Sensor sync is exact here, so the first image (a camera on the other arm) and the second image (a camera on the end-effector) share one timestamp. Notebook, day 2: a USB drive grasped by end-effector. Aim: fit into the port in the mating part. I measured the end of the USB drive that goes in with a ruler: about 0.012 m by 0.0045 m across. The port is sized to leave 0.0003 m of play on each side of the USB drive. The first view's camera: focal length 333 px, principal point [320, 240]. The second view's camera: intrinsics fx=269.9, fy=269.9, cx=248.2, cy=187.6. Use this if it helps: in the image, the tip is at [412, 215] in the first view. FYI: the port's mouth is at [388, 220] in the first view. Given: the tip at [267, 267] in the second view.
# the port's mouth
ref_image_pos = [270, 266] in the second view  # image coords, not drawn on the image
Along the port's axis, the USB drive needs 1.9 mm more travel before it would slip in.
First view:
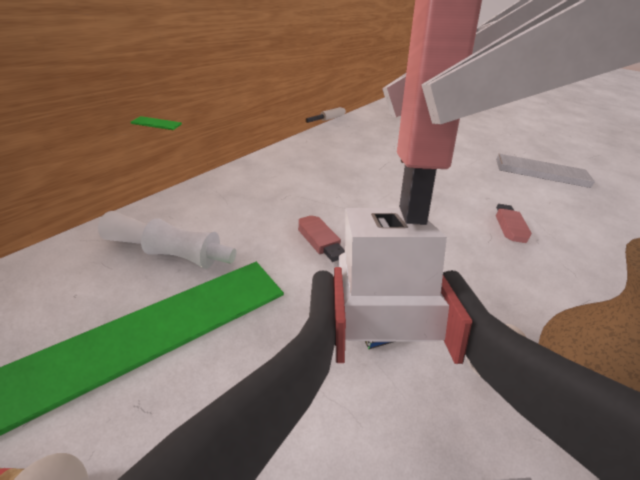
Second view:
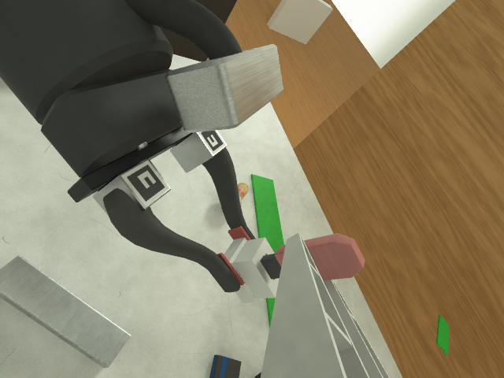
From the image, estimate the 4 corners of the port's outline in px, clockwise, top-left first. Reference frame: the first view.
[373, 213], [393, 213], [404, 227], [381, 227]

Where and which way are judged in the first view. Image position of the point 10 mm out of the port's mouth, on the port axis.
[390, 177]

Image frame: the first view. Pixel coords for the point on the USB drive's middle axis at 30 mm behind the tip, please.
[435, 63]

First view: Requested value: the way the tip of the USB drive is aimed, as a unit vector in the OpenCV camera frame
[-0.04, 0.92, 0.39]

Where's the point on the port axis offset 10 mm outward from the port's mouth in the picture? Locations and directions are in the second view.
[286, 264]

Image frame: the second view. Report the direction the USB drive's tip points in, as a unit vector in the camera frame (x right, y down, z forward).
[-0.72, 0.30, 0.62]

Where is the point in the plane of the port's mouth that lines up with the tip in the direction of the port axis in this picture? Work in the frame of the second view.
[264, 267]

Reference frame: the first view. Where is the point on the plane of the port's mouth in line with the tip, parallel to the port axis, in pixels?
[411, 224]

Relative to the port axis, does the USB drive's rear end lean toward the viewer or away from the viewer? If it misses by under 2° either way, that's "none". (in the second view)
Toward

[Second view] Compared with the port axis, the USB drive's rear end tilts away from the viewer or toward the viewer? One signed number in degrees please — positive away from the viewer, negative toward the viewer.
-5

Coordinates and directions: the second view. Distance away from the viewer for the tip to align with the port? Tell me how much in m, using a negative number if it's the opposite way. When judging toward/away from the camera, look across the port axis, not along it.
0.0058

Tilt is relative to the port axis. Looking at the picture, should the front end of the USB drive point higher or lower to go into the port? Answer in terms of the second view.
higher

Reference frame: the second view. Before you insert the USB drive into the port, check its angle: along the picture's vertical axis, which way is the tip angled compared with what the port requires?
Down

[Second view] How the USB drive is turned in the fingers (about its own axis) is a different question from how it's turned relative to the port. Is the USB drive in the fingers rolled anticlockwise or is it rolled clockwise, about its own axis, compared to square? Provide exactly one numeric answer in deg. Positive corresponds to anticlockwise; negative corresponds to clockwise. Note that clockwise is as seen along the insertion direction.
-13

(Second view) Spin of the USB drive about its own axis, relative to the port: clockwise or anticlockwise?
Clockwise

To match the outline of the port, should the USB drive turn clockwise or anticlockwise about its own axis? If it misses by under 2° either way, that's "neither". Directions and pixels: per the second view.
Anticlockwise

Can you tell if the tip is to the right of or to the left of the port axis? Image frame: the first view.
Right

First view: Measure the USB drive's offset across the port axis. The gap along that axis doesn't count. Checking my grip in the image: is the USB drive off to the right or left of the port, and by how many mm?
Right, 5.2 mm

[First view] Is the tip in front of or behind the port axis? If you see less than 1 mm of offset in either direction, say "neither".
In front

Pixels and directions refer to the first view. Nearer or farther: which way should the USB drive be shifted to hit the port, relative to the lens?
Farther

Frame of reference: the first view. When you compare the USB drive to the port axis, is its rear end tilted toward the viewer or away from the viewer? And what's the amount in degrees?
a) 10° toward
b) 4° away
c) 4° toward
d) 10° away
c

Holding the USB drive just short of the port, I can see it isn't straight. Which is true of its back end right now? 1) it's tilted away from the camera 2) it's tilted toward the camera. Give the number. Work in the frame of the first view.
2
